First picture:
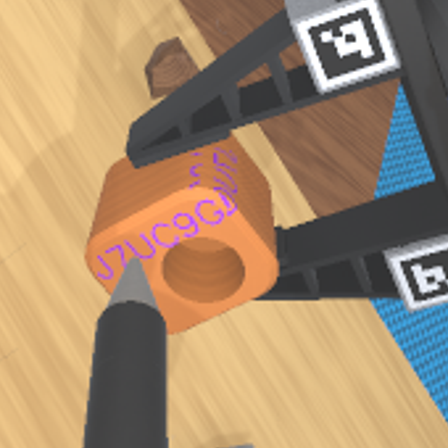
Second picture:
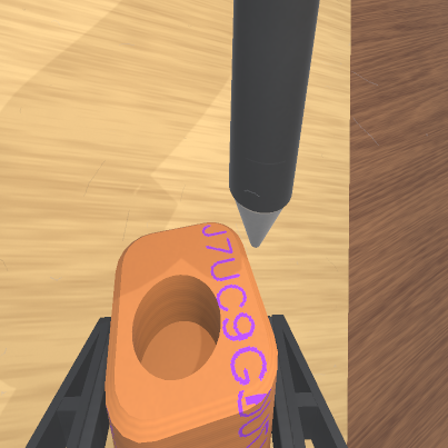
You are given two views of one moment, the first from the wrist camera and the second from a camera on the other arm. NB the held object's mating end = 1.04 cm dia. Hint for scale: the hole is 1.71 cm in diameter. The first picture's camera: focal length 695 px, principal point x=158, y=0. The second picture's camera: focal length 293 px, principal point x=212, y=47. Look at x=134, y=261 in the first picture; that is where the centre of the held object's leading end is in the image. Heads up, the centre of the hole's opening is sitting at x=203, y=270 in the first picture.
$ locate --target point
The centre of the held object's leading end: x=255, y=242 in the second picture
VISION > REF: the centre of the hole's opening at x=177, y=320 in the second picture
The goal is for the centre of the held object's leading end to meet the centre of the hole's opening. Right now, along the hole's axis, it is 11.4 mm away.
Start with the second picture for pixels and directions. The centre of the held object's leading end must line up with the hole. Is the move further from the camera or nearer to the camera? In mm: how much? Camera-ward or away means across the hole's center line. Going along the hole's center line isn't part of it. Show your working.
The second picture: tip at x=255, y=242, hole at x=177, y=320
The first picture: tip at x=134, y=261, hole at x=203, y=270
Let g be the gap along the axis, d the offset away from the second picture's camera, and s the offset to the right in the second picture
s ≈ 15.7 mm
In the second picture it looks 9.0 mm out along the axis: 0.51 g + 0.85 d - 0.17 s = 9.0
In the first picture it looks -12.7 mm across the axis (right is positive): -0.92 d - 0.39 s = -12.7
Solving: g = 11.0 mm, d = 7.1 mm
So: Nearer, 7.1 mm

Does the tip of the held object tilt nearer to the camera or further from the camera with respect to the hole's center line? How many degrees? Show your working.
Tip at x=255, y=242
30 mm back along its center line: x=265, y=122
If it were straight, that would be at x=261, y=112
The difference has a component of 9.7 px nearer to the camera
At about 3.2 px/mm, that's 9.7 / 3.2 = 3.0 mm
Its rear end leans asin(3.0 / 30) = 6° that way, so its tip points further from the camera
So: Further, 6 degrees
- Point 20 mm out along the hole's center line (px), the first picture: x=199, y=352
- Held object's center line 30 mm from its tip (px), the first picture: x=127, y=403
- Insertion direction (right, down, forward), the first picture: [0.09, -0.37, 0.92]
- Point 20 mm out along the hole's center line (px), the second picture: x=172, y=242
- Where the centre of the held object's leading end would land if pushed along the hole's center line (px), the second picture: x=253, y=282
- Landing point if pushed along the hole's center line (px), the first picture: x=141, y=220

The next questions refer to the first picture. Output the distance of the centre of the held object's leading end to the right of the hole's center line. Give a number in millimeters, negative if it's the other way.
-13.4

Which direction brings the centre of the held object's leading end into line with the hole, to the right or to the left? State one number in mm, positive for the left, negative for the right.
-13.4
